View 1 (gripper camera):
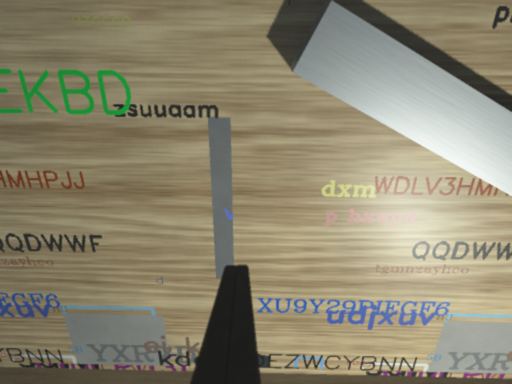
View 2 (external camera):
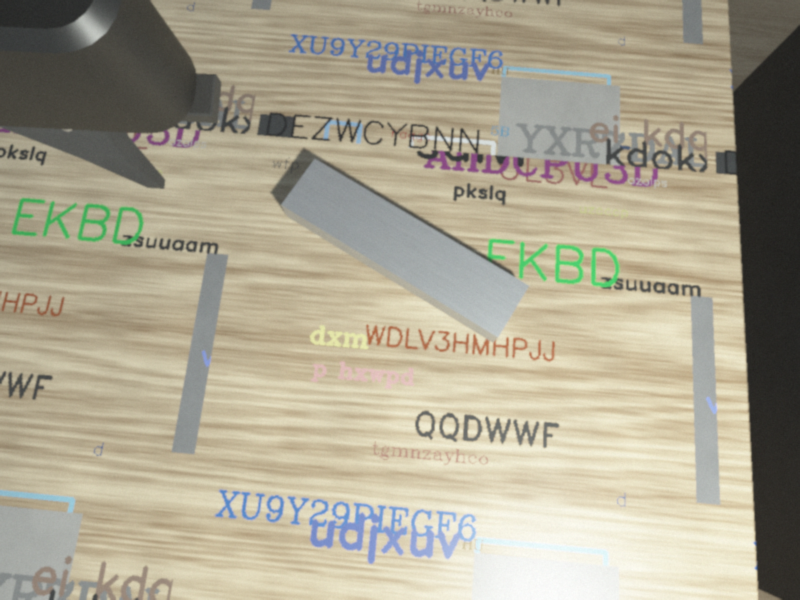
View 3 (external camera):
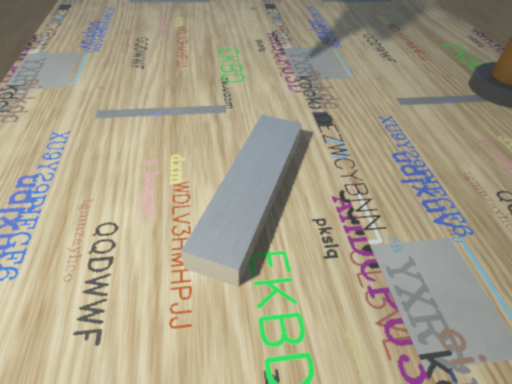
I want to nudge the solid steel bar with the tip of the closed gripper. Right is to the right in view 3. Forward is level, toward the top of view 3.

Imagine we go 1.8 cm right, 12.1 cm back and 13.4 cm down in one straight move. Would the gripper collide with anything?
Yes
